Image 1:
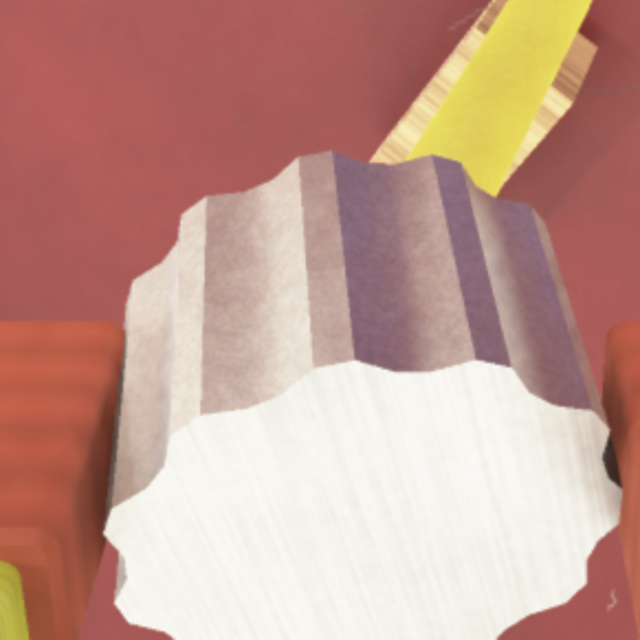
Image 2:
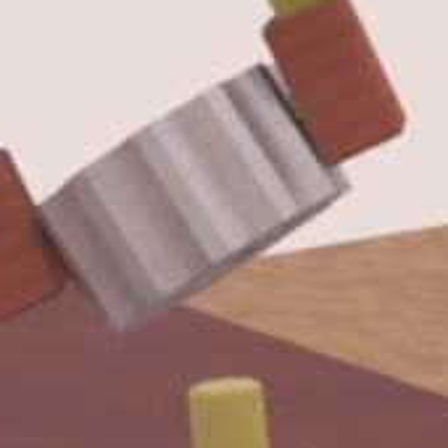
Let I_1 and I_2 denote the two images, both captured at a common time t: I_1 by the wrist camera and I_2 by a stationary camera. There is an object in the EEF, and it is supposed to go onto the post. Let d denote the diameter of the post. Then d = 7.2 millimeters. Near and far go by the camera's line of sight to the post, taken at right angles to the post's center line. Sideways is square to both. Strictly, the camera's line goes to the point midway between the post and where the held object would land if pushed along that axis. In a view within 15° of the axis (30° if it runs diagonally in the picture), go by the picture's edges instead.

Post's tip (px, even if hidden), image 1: (435, 205)
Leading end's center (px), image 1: (349, 316)
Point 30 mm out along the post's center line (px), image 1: (242, 545)
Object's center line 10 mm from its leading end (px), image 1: (364, 458)
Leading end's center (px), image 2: (230, 263)
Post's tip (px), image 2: (224, 385)
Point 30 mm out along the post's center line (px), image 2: (191, 86)
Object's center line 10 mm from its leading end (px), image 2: (176, 178)
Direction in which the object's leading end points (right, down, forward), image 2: [0.53, 0.85, -0.09]
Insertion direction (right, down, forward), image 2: [0.13, 0.97, 0.19]
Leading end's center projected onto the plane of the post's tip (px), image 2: (242, 381)
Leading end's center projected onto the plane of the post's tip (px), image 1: (412, 210)
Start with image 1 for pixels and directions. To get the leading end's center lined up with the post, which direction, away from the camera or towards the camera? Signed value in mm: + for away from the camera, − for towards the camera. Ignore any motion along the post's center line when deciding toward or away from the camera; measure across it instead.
-2
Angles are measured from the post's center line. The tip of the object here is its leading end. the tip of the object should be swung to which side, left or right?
right
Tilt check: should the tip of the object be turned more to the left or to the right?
right
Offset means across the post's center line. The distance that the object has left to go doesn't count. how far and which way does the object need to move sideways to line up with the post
1 mm right
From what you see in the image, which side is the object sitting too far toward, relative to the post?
The left
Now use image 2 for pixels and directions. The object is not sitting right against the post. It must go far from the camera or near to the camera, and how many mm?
Near to the camera, by 1 mm.
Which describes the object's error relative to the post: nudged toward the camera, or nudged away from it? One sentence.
It's nudged away from the camera.
